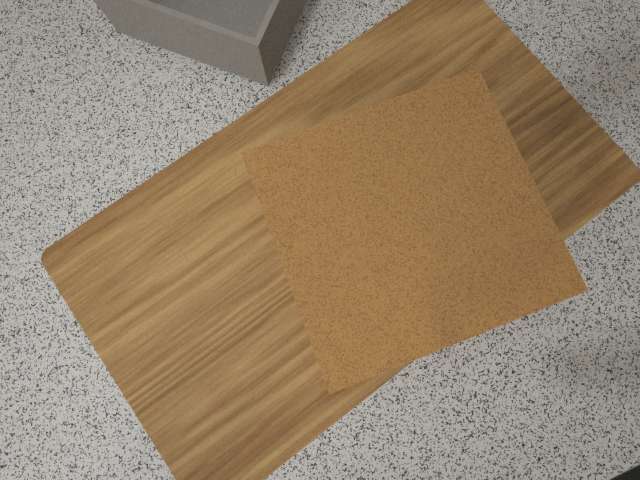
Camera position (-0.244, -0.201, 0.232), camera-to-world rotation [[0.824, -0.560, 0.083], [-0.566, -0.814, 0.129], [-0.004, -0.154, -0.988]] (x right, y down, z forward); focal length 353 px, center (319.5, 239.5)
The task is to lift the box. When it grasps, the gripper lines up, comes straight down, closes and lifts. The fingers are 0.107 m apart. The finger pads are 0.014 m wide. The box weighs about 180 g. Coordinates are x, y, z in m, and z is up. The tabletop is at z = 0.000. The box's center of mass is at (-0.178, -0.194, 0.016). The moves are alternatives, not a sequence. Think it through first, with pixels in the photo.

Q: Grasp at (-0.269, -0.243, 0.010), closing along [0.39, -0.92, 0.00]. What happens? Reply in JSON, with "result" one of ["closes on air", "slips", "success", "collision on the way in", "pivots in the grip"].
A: Open fingertips: (253, 326) and (403, 427)
Their height above the table: 0.010 m
Way in: clear.
The fingers overlap it by 0.023 m from their tips.
They meet a corner or a slope.
That's too steep for friction to hold.
Answer: {"result": "slips"}

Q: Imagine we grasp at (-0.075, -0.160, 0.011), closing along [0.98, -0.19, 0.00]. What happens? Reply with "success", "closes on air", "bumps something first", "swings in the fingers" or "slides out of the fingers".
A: Open fingertips: (421, 130) and (562, 71)
Their height above the table: 0.011 m
Way in: a finger hits the box at (426, 105).
Answer: bumps something first
